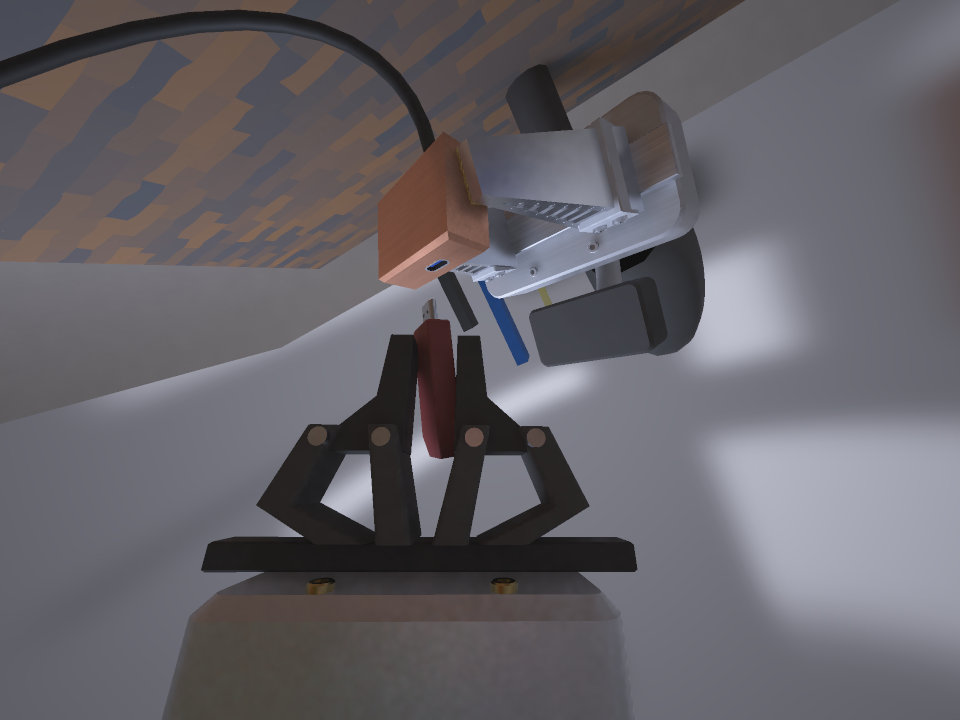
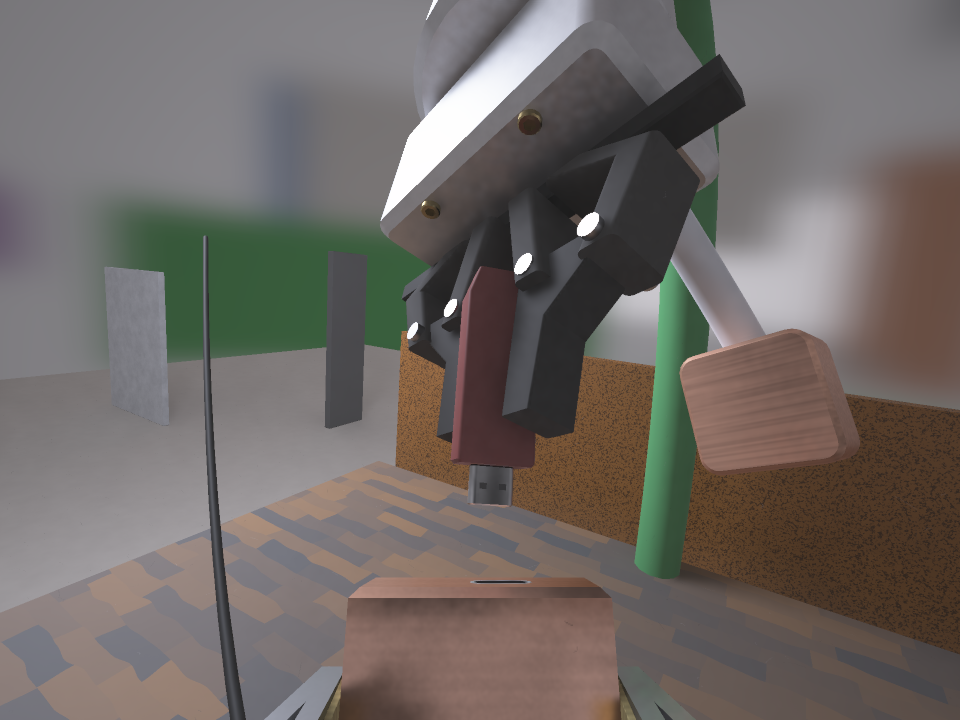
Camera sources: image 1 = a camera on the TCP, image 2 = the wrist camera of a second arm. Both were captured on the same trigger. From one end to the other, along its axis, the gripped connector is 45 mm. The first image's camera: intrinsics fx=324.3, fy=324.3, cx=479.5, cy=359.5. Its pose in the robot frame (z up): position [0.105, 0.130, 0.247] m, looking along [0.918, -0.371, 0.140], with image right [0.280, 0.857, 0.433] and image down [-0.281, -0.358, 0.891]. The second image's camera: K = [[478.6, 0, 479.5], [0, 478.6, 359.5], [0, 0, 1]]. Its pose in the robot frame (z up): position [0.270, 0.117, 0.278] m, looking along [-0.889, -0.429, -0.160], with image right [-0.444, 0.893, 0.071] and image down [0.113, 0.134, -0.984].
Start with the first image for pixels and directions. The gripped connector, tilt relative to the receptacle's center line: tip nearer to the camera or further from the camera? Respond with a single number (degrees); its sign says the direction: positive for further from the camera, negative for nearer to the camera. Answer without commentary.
2
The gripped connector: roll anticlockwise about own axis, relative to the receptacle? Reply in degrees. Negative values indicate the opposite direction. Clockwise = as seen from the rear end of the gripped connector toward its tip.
15
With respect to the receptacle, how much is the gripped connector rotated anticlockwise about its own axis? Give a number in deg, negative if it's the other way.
15
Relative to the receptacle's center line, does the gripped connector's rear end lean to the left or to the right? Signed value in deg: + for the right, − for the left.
3
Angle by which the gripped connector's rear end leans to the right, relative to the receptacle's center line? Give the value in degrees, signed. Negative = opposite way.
3
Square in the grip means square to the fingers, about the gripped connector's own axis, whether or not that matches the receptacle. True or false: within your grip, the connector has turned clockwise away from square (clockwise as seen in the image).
True
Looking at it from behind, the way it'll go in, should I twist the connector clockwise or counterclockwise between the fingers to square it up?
counterclockwise
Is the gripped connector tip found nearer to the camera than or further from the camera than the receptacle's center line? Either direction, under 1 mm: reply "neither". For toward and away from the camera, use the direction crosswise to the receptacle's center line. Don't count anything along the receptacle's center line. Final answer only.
neither
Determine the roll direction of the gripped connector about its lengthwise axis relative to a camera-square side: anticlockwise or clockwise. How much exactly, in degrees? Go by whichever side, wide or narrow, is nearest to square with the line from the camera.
clockwise, 20°
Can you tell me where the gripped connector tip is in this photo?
(428, 303)
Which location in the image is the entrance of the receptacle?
(437, 265)
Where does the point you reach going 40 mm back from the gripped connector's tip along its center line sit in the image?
(441, 436)
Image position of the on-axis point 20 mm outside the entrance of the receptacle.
(439, 328)
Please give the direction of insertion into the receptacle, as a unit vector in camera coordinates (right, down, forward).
[-0.05, -0.99, 0.13]
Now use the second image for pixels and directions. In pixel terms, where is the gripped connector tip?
(489, 505)
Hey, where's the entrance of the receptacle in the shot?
(500, 582)
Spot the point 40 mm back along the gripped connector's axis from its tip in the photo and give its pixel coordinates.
(500, 299)
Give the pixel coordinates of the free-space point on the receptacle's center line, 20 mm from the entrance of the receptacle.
(499, 460)
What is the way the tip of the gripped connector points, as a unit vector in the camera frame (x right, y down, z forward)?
[-0.06, 0.96, -0.28]
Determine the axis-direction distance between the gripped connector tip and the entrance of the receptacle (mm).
12 mm
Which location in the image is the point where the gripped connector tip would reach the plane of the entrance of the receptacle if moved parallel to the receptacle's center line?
(490, 580)
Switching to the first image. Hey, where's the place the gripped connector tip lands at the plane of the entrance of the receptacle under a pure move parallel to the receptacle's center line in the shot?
(427, 265)
